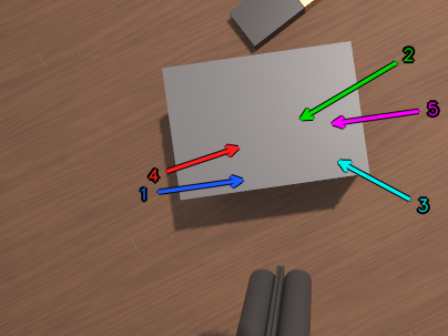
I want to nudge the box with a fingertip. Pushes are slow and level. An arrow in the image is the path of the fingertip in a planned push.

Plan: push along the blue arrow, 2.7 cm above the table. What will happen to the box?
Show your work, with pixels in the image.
The push goes from [159, 191] to [241, 180].
In the image, it goes mostly right.
The center of mass is at [272, 127].
The push's line passes below the center of mass.
Pushing right, below the center of mass, turns it counterclockwise.
Answer: It slides, and turns counterclockwise by about 15° (seen from above).
